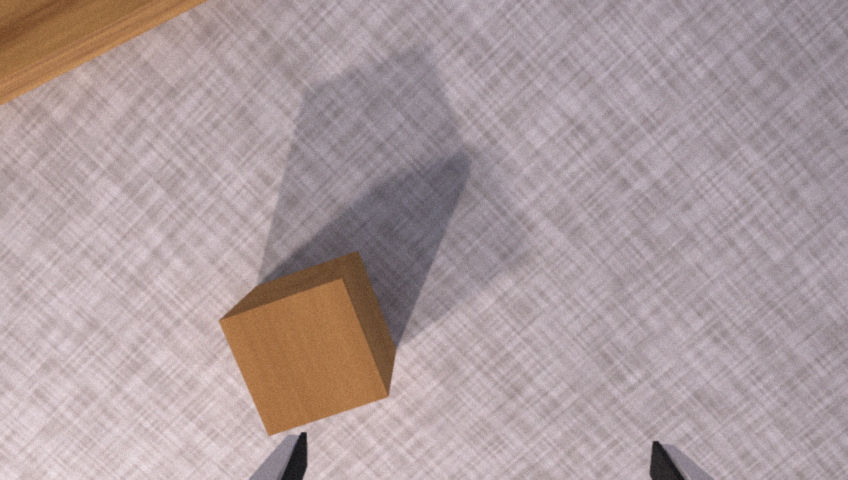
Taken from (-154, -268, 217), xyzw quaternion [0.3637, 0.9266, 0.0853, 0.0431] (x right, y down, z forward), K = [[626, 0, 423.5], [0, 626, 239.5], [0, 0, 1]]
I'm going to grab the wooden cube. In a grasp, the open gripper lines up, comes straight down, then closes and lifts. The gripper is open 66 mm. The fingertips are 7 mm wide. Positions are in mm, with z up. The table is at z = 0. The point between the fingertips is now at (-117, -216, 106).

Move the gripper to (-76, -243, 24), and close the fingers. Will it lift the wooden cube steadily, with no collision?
Yes
